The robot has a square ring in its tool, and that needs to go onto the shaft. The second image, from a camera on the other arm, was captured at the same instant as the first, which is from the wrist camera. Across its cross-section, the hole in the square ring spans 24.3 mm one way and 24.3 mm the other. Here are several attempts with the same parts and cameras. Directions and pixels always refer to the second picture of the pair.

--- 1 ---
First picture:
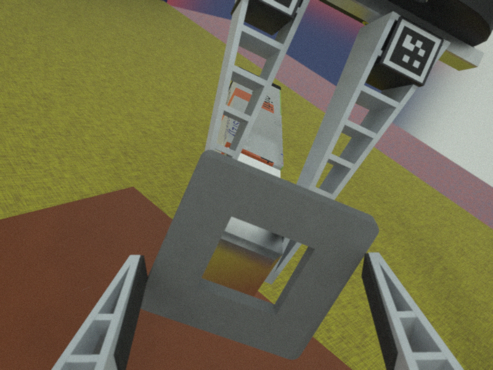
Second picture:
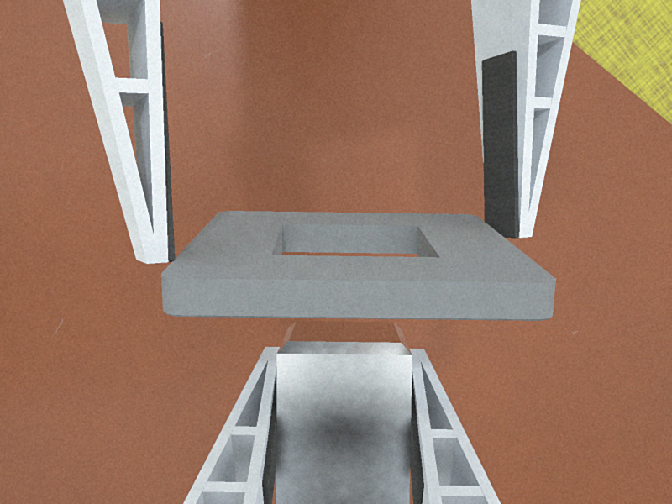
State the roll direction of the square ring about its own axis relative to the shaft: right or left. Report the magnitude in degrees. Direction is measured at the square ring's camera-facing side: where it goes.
2° right
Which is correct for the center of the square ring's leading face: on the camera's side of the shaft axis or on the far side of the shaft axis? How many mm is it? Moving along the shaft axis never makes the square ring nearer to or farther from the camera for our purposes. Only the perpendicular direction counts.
18.5 mm to the camera's side
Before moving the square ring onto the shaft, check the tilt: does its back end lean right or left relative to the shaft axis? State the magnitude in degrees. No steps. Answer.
1° right

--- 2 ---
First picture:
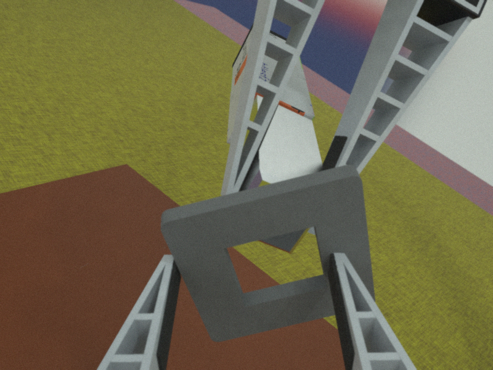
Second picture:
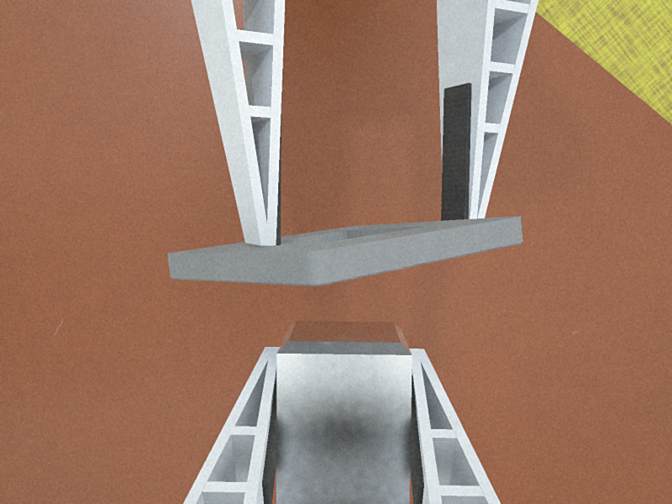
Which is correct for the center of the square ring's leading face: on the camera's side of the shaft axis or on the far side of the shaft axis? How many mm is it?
3.4 mm to the far side
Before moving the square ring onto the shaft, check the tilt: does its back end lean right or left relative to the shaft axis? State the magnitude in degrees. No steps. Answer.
7° left

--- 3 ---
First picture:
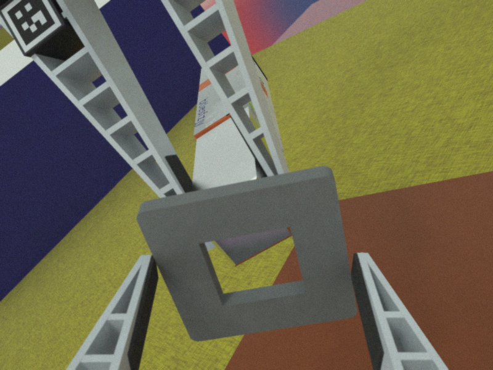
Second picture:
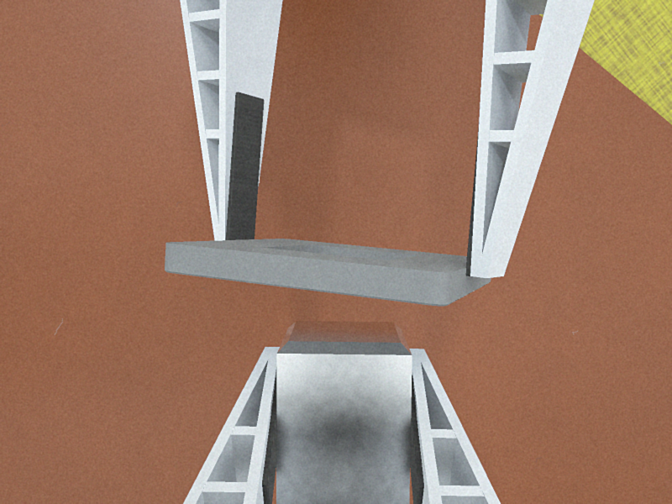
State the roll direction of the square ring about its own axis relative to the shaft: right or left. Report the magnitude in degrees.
20° left
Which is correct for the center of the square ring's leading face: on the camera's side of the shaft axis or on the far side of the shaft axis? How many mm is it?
3.6 mm to the far side
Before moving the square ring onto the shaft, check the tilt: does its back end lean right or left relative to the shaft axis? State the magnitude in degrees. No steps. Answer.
4° right
